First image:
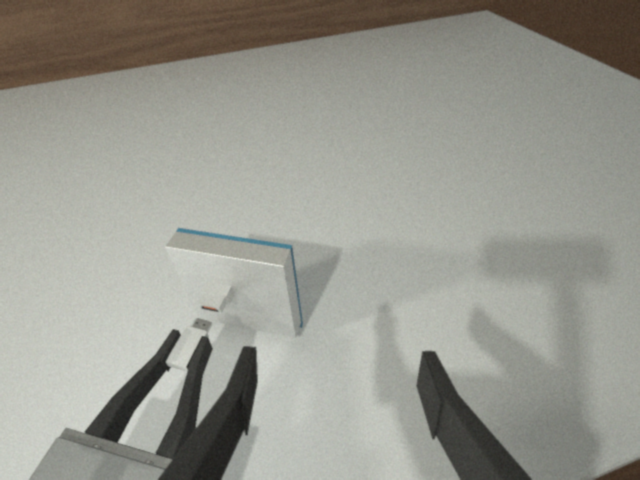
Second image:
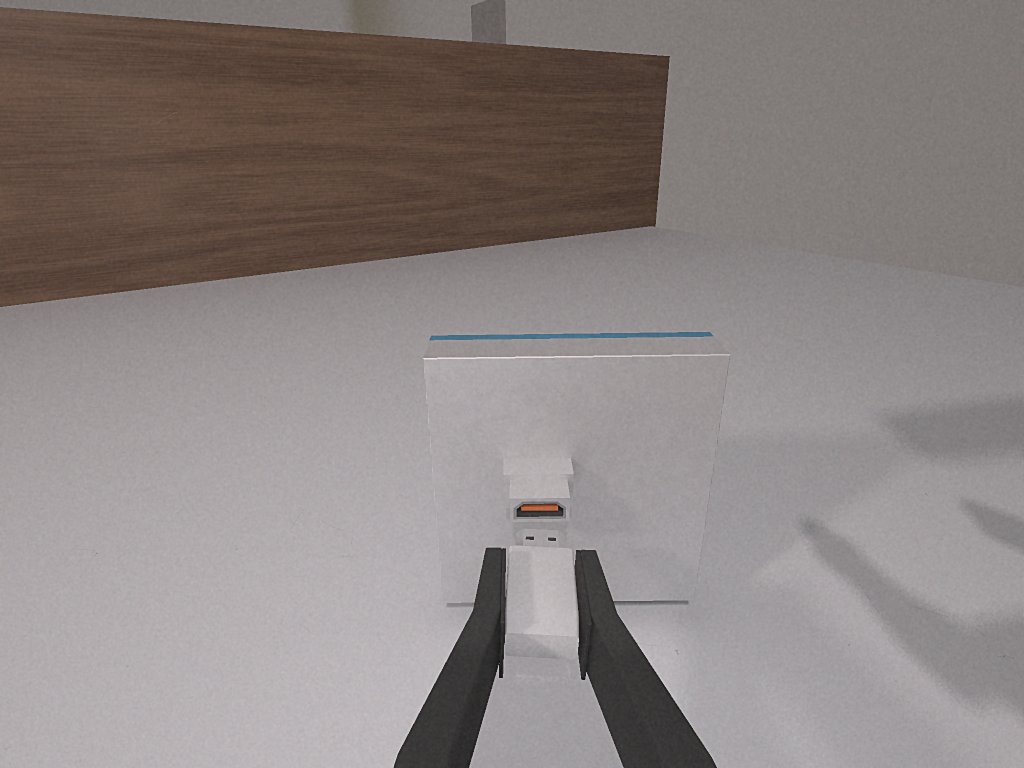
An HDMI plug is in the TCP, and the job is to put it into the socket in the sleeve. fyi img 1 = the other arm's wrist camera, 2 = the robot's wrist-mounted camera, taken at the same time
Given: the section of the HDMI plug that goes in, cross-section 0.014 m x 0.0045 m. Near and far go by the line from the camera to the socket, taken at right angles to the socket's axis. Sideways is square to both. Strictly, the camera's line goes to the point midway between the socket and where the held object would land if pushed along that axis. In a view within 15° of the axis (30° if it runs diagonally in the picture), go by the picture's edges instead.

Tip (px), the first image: [203, 320]
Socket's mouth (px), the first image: [209, 308]
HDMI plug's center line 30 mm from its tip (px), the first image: [183, 356]
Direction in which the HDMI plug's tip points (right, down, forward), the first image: [0.28, -0.70, 0.66]
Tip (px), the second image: [540, 535]
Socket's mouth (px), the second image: [539, 510]
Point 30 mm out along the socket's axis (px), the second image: [545, 581]
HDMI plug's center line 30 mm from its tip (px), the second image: [541, 616]
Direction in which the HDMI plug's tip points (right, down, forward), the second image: [0.04, -0.41, 0.91]
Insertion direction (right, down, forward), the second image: [0.00, -0.40, 0.92]
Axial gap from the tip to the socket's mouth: 10 mm
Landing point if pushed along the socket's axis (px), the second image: [538, 513]
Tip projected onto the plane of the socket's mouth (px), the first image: [209, 309]

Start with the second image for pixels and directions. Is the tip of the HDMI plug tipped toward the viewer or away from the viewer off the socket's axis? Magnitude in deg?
Toward, 0.6°

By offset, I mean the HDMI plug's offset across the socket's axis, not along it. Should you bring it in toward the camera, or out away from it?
In toward the camera

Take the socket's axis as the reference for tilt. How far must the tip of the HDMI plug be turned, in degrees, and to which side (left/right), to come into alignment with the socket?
2.3 degrees, left

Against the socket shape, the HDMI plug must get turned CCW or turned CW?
CCW

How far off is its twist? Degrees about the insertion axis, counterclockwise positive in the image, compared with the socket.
-2.5

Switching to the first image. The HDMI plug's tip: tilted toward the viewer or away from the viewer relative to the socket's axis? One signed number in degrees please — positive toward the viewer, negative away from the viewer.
1.7

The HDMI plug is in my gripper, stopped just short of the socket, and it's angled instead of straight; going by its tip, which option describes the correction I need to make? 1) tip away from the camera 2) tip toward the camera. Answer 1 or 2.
1

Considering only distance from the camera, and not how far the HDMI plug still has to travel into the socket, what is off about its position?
It is too far from the camera

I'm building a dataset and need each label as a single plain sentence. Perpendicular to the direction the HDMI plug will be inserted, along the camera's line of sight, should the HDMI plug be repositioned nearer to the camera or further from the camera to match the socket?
It should be repositioned nearer to the camera.
